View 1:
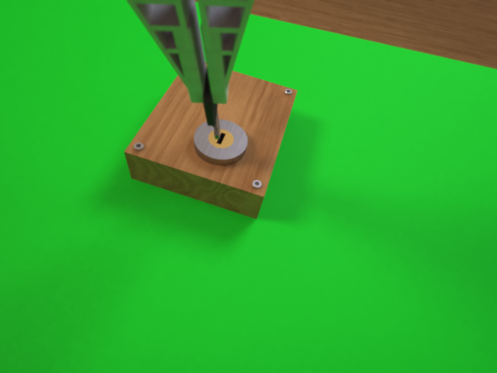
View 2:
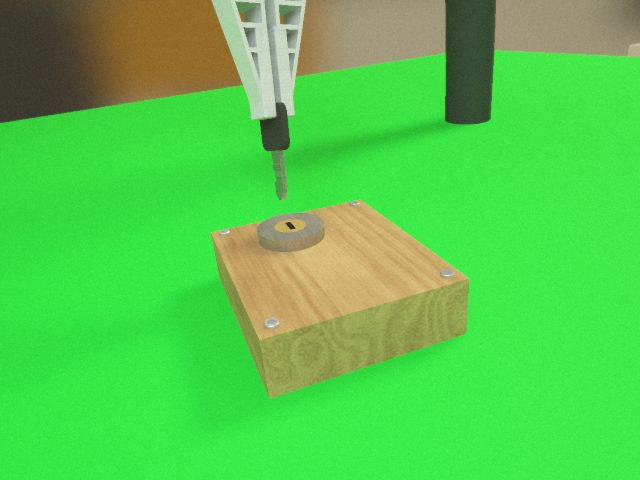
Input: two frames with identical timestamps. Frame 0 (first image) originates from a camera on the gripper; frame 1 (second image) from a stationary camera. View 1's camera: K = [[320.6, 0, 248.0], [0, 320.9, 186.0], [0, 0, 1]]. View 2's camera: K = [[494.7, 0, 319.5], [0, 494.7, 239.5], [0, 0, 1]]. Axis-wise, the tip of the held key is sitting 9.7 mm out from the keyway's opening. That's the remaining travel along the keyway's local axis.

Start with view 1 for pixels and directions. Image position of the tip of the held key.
(217, 136)
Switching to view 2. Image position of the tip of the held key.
(281, 199)
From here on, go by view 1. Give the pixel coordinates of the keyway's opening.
(221, 138)
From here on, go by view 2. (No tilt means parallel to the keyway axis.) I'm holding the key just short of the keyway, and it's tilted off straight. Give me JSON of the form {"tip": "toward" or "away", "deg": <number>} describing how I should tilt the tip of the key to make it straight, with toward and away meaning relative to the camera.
{"tip": "away", "deg": 14}
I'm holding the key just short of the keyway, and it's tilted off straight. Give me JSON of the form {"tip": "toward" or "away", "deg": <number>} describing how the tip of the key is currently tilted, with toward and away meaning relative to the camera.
{"tip": "toward", "deg": 14}
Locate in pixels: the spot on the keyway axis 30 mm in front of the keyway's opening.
(282, 158)
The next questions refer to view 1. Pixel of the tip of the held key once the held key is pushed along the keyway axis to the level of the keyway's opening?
(216, 148)
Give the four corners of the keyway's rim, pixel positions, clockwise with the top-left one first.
(221, 132), (225, 133), (220, 144), (216, 143)
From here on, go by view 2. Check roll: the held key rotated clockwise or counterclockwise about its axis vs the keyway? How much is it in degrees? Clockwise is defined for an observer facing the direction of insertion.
Counterclockwise, 14 deg
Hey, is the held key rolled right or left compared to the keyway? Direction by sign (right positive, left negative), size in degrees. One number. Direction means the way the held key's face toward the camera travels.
14
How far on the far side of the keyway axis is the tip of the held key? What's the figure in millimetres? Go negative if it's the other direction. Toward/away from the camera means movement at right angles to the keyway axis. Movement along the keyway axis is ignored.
7.5
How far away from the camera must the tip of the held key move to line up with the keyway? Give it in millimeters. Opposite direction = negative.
-7.5
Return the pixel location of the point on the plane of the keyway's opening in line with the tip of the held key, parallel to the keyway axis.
(284, 219)
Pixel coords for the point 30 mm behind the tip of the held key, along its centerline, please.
(274, 129)
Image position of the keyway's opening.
(290, 225)
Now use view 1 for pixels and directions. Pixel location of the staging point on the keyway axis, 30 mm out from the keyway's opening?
(225, 94)
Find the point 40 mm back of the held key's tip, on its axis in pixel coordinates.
(208, 81)
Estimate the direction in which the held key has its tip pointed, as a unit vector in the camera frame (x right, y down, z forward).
[0.00, 0.38, 0.92]
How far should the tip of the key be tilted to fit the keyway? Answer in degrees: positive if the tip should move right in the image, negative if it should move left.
-8°
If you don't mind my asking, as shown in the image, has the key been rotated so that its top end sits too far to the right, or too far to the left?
Its top end sits 8° too far to the left.
